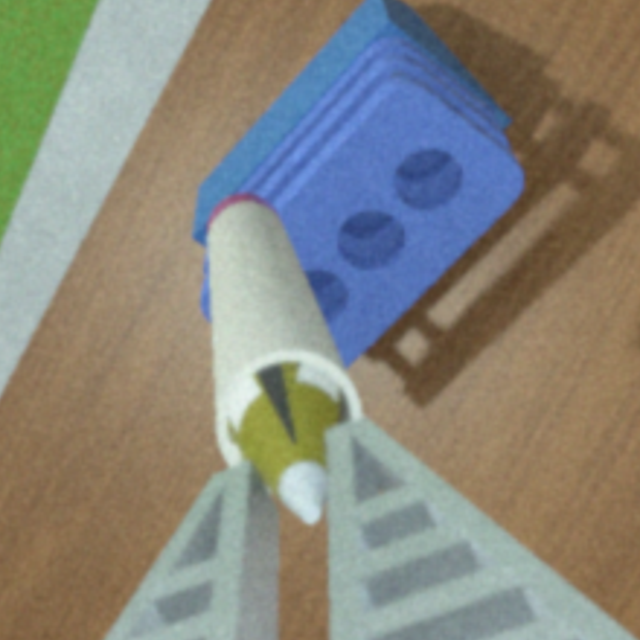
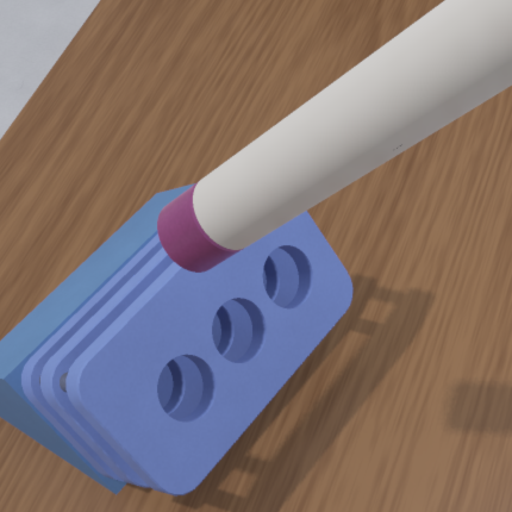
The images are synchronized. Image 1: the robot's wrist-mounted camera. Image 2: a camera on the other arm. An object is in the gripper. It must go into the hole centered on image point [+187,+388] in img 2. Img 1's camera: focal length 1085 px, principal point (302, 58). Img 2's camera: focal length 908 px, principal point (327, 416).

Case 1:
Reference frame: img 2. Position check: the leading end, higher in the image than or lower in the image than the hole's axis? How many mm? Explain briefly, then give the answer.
Leading end at (186, 238), hole at (187, 388)
Gap along the axis ≈ 21.0 mm
Pushed straight in, it lands at (140, 246)
Its miss has a component of 143.3 px toward the top of the picture
Scale that way ≈ 4.3 px/mm
Offset = 143.3 / 4.3 = 33.3 mm
Answer: Higher, 33.3 mm

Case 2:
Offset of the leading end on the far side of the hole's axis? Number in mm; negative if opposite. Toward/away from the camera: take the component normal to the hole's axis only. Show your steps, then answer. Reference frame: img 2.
Img 2: leading end at (186, 238), hole at (187, 388)
Img 1: leading end at (244, 228), hole at (315, 298)
Let g be the gap along the axis, d the offset away from img 2's camera, and s the offset downward in img 2
s ≈ -33.3 mm
In img 2 it looks -2.8 mm out along the axis: 0.5 g + 0.85 d + 0.13 s = -2.8
In img 1 it looks -15.6 mm out along the axis: 0.54 g - 0.09 d + 0.84 s = -15.6
Solving: g = 21.1 mm, d = -10.6 mm
Answer: -10.6

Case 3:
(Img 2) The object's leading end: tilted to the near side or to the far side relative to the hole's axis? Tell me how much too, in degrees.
Near side, 7°

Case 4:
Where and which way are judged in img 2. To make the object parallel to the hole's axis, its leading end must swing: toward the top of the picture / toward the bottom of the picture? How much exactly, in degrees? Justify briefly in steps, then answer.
Leading end at (186, 238)
50 mm back along its center line: (352, 127)
If it were straight, that would be at (337, 213)
The difference has a component of 91.2 px toward the top of the picture
At about 6.02 px/mm, that's 91.2 / 6.02 = 15.1 mm
Its back end leans asin(15.1 / 50) = 18° that way, so its leading end points toward the bottom of the picture
Answer: Up, 18°
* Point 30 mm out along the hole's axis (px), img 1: (320, 375)
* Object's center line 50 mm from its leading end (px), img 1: (257, 283)
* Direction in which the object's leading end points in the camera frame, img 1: [-0.10, -0.03, 0.99]
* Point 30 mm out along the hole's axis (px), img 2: (258, 394)
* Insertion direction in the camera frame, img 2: [-0.63, -0.07, 0.78]
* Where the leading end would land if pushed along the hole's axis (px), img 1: (246, 184)

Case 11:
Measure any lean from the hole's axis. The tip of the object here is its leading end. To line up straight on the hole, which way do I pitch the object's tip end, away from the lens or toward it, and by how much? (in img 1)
Toward the lens, 19°

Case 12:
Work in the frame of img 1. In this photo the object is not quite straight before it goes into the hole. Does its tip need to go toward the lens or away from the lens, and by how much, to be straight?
Toward the lens, 19°

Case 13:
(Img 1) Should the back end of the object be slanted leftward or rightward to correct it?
It should be slanted leftward.

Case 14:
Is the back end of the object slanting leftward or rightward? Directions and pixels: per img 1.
It slants rightward.
